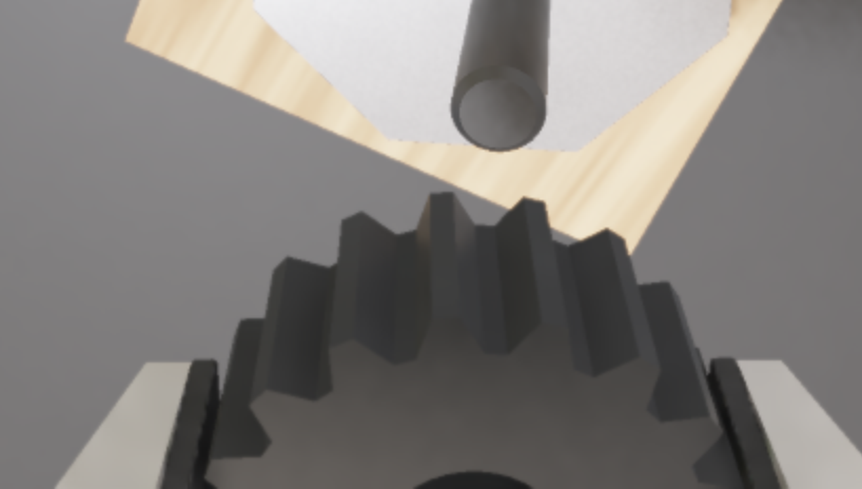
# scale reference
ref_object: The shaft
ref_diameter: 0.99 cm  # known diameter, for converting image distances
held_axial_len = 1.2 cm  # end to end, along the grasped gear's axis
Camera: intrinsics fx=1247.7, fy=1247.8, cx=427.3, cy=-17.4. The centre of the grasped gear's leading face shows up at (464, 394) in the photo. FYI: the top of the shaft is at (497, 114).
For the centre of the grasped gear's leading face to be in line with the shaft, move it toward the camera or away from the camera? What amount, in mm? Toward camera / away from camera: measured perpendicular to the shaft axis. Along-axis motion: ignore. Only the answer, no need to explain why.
away, 2 mm
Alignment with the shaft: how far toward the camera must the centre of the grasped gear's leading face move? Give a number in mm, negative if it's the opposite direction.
-2
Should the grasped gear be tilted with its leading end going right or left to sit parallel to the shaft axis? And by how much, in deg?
right, 7°
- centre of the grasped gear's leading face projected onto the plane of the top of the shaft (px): (500, 93)
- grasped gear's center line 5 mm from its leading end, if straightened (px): (457, 447)
